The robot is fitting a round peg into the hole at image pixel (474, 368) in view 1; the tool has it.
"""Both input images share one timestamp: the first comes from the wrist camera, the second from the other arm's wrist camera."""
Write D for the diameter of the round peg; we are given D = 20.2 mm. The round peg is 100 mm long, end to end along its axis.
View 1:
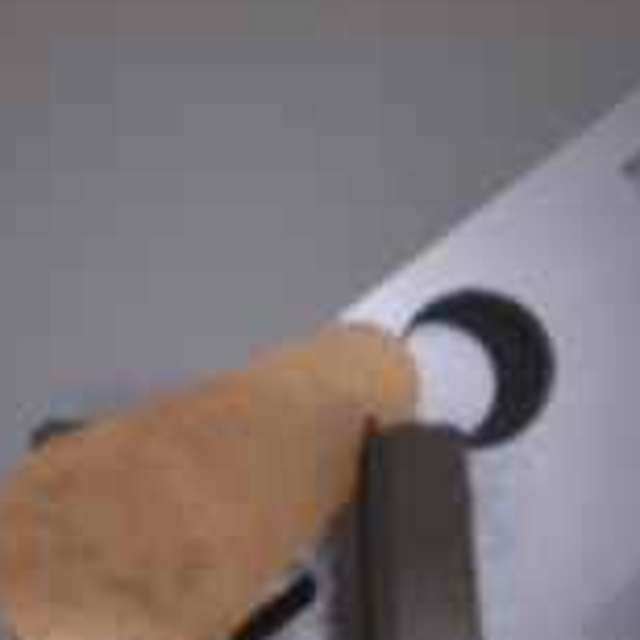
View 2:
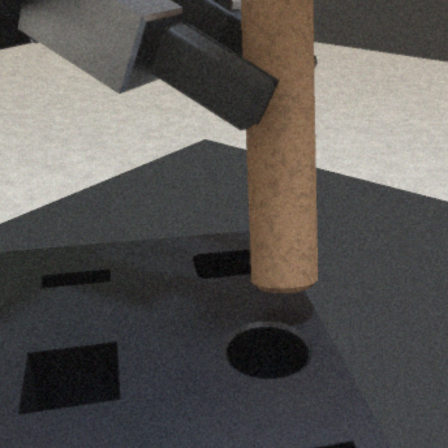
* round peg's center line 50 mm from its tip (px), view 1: (273, 445)
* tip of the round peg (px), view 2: (284, 286)
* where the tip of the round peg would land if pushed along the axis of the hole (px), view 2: (283, 310)
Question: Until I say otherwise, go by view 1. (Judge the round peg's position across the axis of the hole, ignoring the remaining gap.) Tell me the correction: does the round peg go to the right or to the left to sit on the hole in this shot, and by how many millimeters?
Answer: To the right, 19 millimeters
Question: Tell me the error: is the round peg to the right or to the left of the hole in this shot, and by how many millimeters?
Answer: To the left, 19 millimeters
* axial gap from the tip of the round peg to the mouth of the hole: 9 mm
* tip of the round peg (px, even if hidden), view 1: (356, 385)
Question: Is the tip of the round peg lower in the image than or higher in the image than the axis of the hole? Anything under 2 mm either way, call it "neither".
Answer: lower
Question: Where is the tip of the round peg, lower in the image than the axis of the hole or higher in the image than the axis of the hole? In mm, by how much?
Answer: lower, 3 mm
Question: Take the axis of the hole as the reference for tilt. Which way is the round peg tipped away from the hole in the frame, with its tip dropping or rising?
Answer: rising
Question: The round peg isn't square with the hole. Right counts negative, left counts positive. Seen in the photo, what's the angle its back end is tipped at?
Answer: 15.7°
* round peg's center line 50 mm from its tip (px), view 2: (280, 118)
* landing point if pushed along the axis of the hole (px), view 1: (351, 388)
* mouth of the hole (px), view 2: (267, 348)
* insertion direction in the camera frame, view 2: [-0.04, 0.87, 0.49]
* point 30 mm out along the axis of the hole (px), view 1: (517, 353)
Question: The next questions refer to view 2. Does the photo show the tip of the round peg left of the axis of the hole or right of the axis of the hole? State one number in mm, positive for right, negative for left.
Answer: 4
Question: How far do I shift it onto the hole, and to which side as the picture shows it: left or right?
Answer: 4 mm to the left
